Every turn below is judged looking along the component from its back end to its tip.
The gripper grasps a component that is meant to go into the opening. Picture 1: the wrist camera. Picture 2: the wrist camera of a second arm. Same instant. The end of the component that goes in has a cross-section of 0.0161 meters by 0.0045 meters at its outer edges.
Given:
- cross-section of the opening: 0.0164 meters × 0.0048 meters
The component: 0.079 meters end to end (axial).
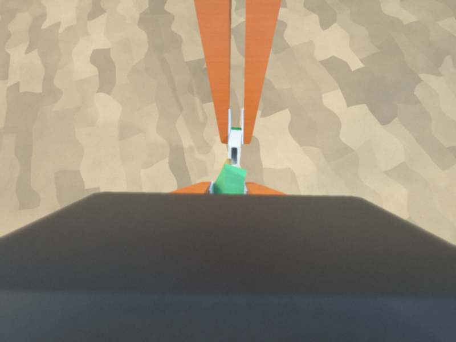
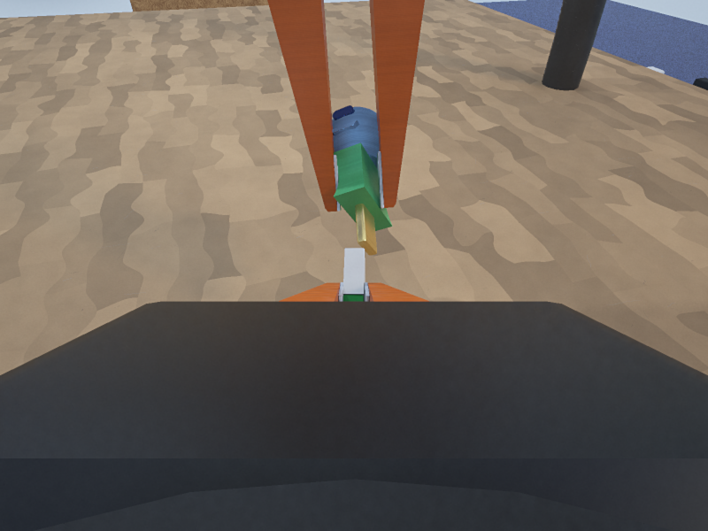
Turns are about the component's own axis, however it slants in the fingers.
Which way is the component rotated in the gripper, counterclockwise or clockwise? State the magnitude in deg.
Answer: Clockwise, 22 degrees
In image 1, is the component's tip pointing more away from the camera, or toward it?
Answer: Away
